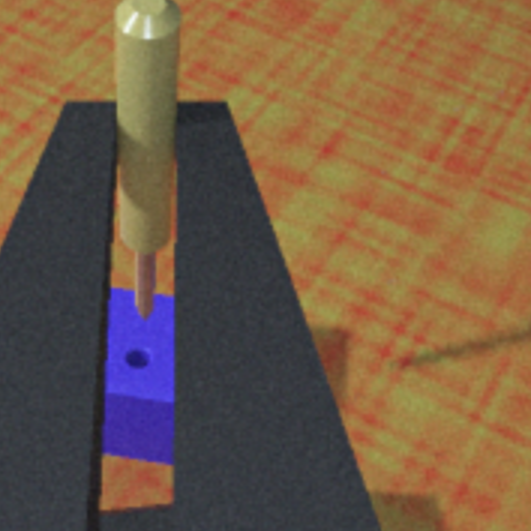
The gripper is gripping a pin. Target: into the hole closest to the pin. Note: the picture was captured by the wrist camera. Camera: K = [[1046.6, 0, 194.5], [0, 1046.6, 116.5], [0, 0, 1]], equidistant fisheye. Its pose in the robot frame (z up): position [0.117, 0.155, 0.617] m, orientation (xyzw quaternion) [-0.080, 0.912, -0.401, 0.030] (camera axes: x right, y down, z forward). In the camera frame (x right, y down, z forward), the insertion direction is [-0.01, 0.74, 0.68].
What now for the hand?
Swing the pin's rear end 7.9° away from the camera, pivoting on its bottom. Move the pin 1.6 mm left and 3.8 mm away from the camera. Then slide it straight in.
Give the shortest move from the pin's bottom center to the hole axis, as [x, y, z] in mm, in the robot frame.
[2.5, -3.3, 0.0]
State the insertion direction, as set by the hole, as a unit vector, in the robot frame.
[0.00, 0.00, -1.00]
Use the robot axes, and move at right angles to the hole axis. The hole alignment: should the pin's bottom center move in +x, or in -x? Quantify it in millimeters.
+x, 2.5 mm
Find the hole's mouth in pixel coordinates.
(138,357)
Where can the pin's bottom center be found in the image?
(145,320)
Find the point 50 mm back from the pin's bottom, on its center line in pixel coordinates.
(146,157)
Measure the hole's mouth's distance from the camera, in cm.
21.2 cm
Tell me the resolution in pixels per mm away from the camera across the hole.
4.1
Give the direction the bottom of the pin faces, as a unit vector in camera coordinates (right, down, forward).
[-0.04, 0.64, 0.77]
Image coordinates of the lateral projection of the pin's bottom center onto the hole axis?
(135,304)
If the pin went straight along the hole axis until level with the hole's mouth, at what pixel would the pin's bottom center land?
(147,372)
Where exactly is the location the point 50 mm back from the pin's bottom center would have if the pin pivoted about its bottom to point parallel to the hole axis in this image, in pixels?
(136,123)
